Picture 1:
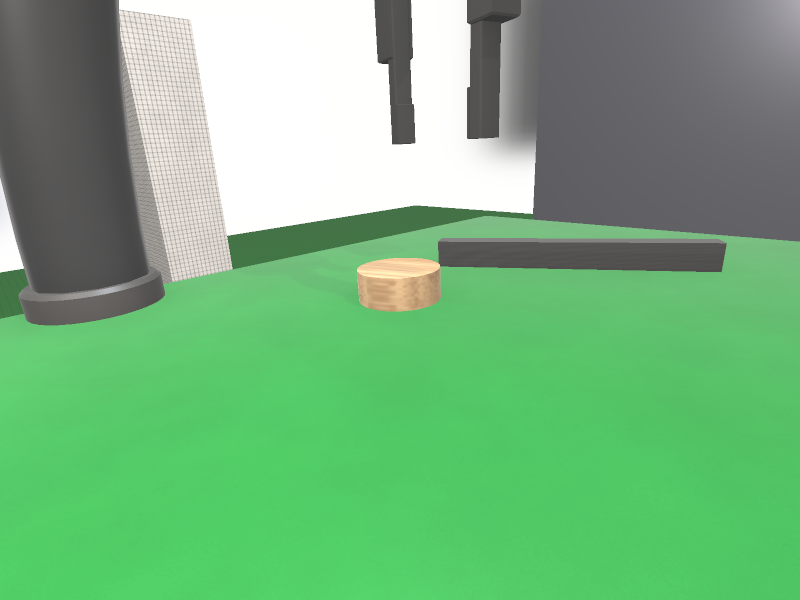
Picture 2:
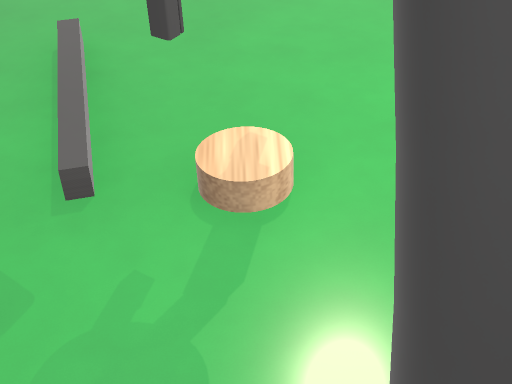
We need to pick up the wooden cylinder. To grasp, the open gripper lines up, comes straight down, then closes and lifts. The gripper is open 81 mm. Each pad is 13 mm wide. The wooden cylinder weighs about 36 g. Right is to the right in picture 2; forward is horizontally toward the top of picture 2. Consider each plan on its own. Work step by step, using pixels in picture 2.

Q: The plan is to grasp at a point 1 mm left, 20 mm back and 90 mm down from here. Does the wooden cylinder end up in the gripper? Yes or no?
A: Open fingertips: (186, 190) and (265, 126)
Their height above the table: 15 mm
Way in: clear.
The fingers overlap it by 8 mm from their tips.
Width at the pads: 56 mm
Once gripped, the pads press on it about 10° from head-on.
Weight: about 36 g
Center of mass: (244, 167), 12 mm horizontally from the middle of where it's gripped
The pads can hold that.
Answer: Yes

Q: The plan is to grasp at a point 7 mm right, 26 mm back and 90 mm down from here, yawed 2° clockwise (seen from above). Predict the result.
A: Open fingertips: (196, 195) and (279, 132)
Their height above the table: 14 mm
Way in: clear.
The fingers overlap it by 8 mm from their tips.
Width at the pads: 57 mm
Once gripped, the pads press on it head-on.
Weight: about 36 g
Center of mass: (244, 167), 3 mm horizontally from the middle of where it's gripped
The pads can hold that.
Answer: It's held firmly, and lifts cleanly.

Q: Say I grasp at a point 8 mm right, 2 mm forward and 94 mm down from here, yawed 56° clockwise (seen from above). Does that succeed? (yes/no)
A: Open fingertips: (180, 144) and (307, 141)
Their height above the table: 10 mm
Way in: clear.
The fingers overlap it by 12 mm from their tips.
They only catch its edge, so the first finger pushes it aside.
Answer: no

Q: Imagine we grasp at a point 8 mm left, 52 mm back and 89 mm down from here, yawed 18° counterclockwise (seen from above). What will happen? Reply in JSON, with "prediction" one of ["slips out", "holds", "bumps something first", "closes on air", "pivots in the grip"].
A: Open fingertips: (187, 231) and (235, 148)
Their height above the table: 16 mm
Way in: a finger hits the wooden cylinder at (241, 140).
Answer: {"prediction": "bumps something first"}
